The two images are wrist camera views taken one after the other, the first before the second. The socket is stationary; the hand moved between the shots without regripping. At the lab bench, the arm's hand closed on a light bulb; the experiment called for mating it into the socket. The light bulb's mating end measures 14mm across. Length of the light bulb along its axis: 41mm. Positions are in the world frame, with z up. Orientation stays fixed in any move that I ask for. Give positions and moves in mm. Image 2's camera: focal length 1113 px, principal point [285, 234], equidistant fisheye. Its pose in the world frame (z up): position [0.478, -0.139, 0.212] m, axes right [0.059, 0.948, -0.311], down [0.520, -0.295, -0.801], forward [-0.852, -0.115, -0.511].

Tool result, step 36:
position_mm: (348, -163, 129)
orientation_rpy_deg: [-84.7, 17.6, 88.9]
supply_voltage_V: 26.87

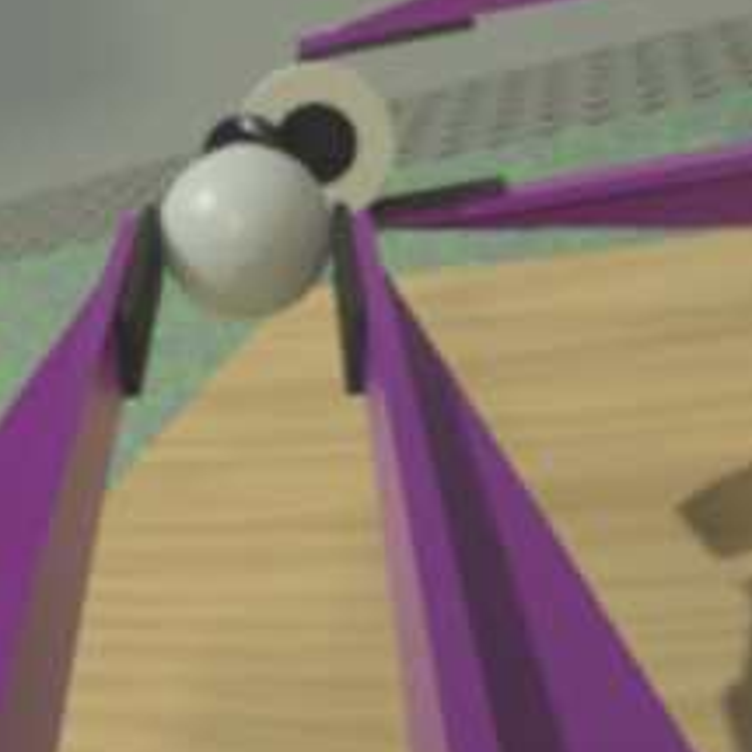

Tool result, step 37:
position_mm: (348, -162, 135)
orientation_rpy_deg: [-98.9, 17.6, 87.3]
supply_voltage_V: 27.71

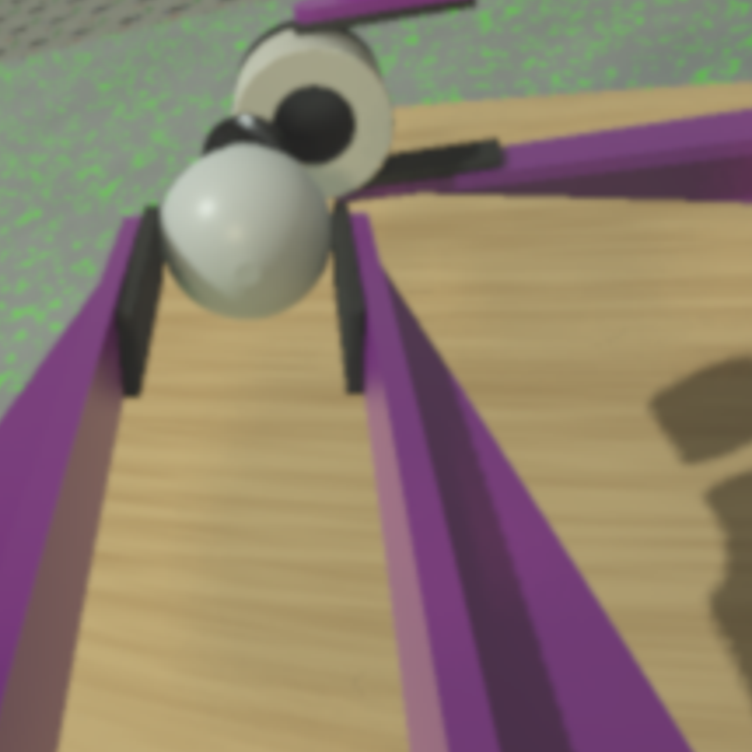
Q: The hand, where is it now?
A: (348, -162, 135)

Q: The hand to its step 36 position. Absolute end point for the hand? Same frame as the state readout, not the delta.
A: (348, -163, 129)
